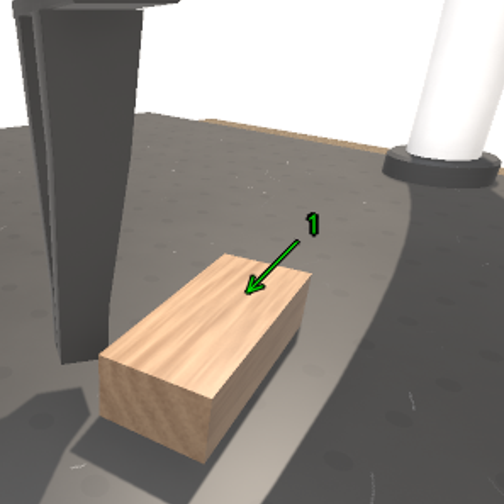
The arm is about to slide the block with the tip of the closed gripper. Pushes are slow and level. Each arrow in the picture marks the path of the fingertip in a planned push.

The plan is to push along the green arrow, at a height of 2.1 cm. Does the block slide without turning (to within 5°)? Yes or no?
Yes
